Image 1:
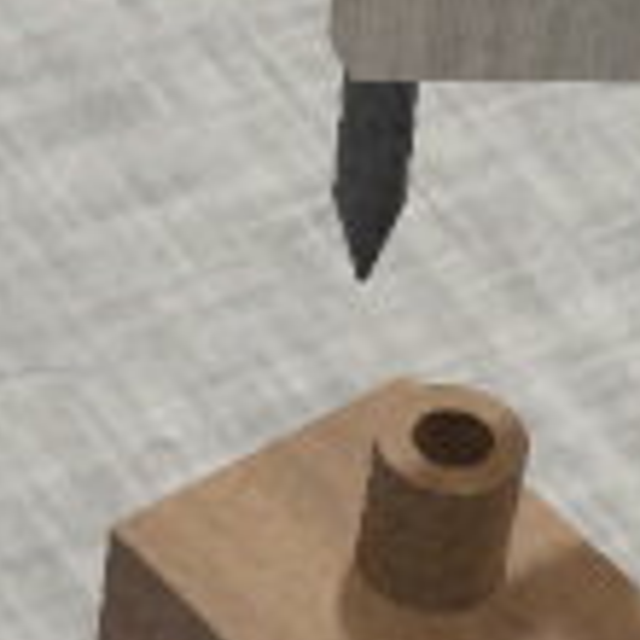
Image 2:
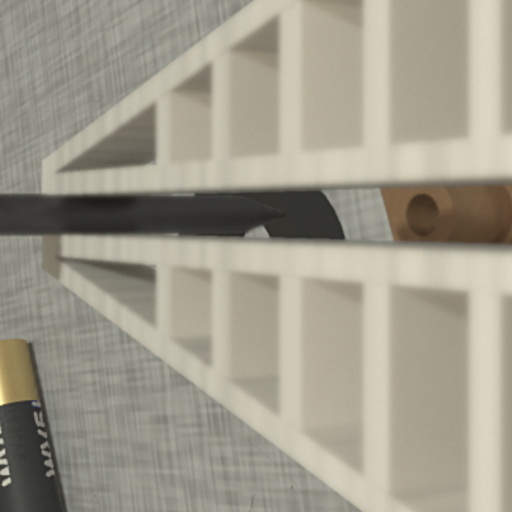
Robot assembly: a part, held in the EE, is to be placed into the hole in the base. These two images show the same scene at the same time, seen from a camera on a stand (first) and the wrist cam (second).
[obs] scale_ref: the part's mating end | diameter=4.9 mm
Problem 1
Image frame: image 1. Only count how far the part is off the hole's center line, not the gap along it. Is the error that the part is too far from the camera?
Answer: No

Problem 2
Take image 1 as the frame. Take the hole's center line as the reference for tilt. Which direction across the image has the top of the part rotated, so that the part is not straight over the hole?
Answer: Left
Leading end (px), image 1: (362, 278)
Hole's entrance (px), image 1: (452, 438)
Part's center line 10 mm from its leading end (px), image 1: (372, 164)
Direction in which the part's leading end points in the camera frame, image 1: [-0.07, 0.65, 0.76]
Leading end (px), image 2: (283, 214)
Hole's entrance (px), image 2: (422, 214)
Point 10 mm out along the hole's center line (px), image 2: (368, 216)
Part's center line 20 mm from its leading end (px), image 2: (157, 214)
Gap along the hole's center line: 17 mm
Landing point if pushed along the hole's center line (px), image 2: (374, 211)
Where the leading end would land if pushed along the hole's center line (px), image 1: (333, 457)
